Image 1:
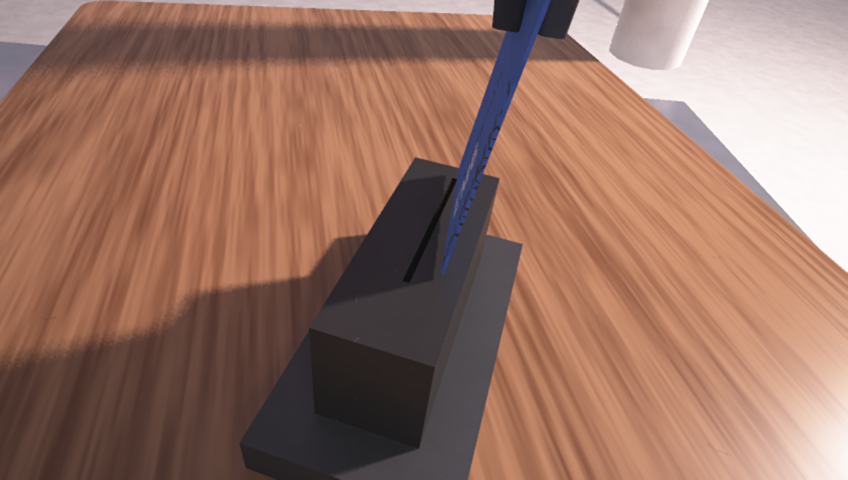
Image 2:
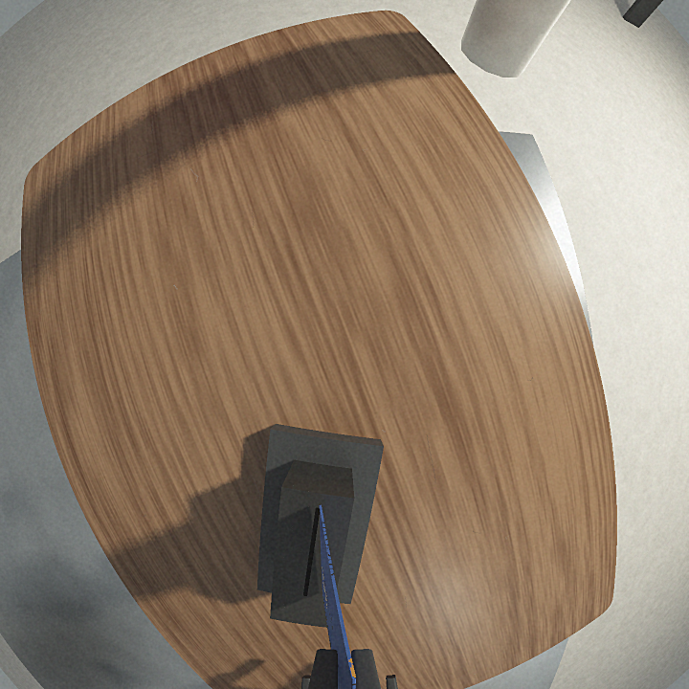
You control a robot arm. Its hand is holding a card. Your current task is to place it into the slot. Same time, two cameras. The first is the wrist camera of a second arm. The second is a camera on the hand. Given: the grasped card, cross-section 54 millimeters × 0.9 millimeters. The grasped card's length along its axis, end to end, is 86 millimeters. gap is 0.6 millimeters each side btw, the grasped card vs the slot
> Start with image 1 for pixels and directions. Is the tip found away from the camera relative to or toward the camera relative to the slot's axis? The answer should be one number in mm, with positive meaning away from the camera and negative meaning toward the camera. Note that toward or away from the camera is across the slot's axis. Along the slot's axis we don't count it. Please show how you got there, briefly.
Image 1: tip at (452, 213), slot at (433, 223)
Image 2: tip at (321, 553), slot at (310, 556)
Let g be the gap along the axis, d the offset away from image 1's camera, and s the offset to the right in image 1
s ≈ 5.4 mm
In image 1 it looks 4.1 mm out along the axis: 0.78 g + 0.62 d - 0.01 s = 4.1
In image 2 it looks -2.0 mm out along the axis: 0.59 g - 0.8 d - 0.14 s = -2.0
Solving: g = 2.6 mm, d = 3.5 mm
Answer: 3.5

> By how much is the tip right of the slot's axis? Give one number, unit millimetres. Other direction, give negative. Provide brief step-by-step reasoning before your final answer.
Tip at (452, 213), slot at (433, 223)
Gap along the axis ≈ 2.6 mm
Pushed straight in, it lands at (451, 219)
Its miss has a component of 17.1 px right
Scale that way ≈ 3.18 px/mm
Offset = 17.1 / 3.18 = 5.4 mm
Answer: 5.4

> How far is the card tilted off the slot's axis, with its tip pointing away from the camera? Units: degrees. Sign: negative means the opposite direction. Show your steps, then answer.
If it were straight, the card would be seen about 53° from end-on
It's seen about 52° from end-on
Its tail end leans 53 - 52 = 1° toward the camera, so its tip points away from the camera
Answer: 1

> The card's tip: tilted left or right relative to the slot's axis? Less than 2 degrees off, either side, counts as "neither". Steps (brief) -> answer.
Tip at (452, 213)
50 mm back along its center line: (506, 64)
If it were straight, that would be at (479, 56)
The difference has a component of 27.6 px right
At about 4.01 px/mm, that's 27.6 / 4.01 = 6.9 mm
Its tail end leans asin(6.9 / 50) = 8° that way, so its tip points left
Answer: Left

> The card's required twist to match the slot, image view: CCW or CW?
CW

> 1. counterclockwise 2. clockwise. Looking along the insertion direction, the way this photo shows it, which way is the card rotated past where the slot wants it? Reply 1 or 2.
1
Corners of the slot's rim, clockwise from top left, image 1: (451, 178), (457, 179), (409, 282), (402, 280)
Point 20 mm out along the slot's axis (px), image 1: (441, 169)
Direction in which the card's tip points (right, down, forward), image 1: [-0.23, 0.71, 0.67]
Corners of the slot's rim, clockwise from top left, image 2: (315, 508), (320, 508), (307, 595), (303, 595)
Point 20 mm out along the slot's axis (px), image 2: (306, 581)
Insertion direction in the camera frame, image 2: [0.00, 0.03, 1.00]
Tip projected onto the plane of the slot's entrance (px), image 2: (322, 550)

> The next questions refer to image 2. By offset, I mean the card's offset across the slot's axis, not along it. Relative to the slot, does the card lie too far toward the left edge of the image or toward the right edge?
It lies too far toward the right edge.
